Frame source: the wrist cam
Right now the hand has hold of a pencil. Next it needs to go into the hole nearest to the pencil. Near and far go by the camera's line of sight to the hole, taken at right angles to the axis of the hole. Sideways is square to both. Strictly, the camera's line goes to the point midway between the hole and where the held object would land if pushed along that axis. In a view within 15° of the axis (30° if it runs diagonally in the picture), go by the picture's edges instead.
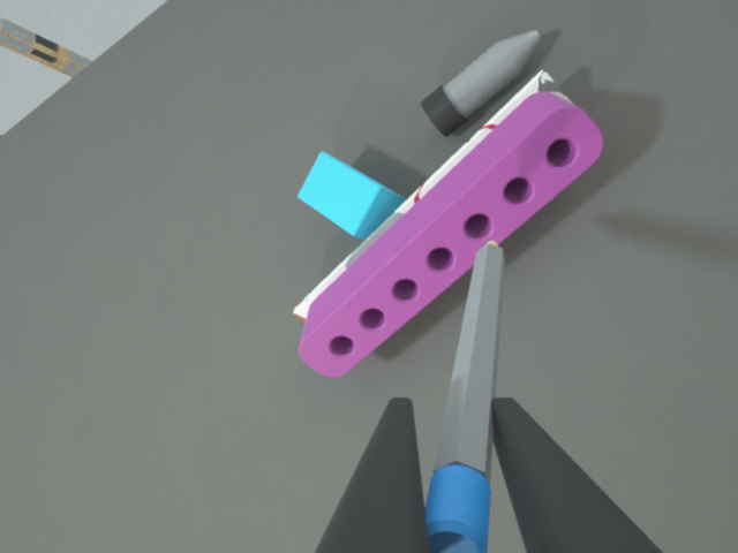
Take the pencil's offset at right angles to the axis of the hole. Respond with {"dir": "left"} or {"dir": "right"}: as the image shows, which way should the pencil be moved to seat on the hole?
{"dir": "left"}
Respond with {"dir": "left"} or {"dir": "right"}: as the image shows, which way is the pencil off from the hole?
{"dir": "right"}
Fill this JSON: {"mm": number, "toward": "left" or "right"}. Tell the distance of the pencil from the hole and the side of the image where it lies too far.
{"mm": 2.6, "toward": "right"}
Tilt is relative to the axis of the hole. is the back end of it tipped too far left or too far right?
left
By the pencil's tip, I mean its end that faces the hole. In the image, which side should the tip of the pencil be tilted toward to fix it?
Left
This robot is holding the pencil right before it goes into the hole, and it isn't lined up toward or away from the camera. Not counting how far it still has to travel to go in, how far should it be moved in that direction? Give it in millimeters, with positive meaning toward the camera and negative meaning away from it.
-1.6 mm
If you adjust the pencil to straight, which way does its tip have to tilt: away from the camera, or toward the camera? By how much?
Toward the camera, 9 degrees
